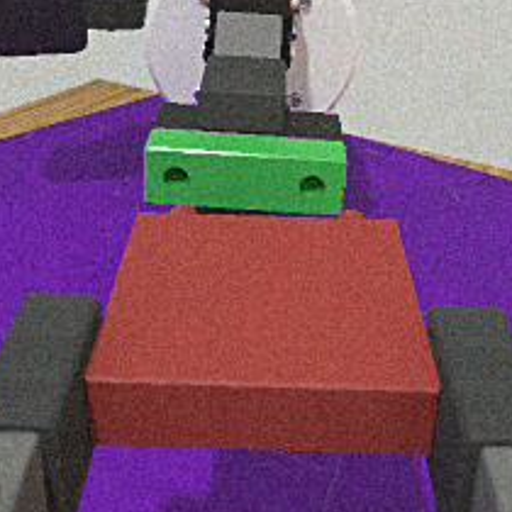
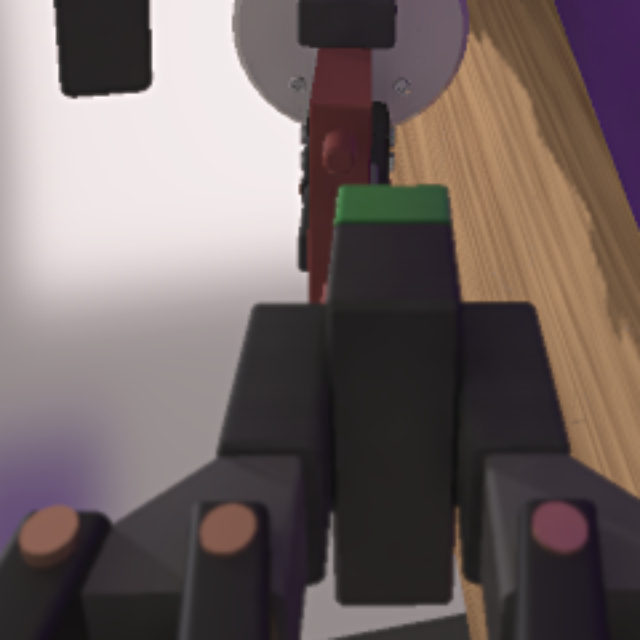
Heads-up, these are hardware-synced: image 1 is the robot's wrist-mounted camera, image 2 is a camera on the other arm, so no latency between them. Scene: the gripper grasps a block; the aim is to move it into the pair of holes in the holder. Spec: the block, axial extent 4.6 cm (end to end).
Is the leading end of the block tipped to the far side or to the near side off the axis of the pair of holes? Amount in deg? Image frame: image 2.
0 deg
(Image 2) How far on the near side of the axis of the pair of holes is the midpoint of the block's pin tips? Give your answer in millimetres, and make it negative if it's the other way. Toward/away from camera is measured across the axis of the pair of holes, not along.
-6
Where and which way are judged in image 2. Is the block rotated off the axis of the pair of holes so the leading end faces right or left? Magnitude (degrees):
right, 2 deg
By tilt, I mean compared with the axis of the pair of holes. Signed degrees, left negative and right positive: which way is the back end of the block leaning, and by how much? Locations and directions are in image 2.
-2°
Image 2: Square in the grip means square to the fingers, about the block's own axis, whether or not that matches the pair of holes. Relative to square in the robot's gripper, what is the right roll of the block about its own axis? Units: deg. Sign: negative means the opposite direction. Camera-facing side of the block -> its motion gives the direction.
0
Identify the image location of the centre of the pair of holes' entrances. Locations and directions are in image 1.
(244, 182)
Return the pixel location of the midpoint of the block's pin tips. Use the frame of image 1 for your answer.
(266, 218)
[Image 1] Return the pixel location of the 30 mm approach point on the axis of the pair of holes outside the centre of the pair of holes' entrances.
(235, 268)
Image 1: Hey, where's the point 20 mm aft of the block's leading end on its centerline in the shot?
(264, 287)
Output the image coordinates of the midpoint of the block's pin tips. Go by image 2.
(337, 240)
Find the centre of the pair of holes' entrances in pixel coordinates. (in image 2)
(394, 324)
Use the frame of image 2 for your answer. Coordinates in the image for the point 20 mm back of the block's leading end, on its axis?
(341, 180)
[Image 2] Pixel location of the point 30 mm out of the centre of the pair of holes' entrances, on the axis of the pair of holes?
(394, 206)
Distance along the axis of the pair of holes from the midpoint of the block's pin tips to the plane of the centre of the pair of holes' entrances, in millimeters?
28 mm
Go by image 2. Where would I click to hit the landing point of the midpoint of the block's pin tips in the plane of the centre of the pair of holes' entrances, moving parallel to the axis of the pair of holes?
(324, 353)
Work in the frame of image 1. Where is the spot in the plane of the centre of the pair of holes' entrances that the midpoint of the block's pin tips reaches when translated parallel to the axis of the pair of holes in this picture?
(269, 145)
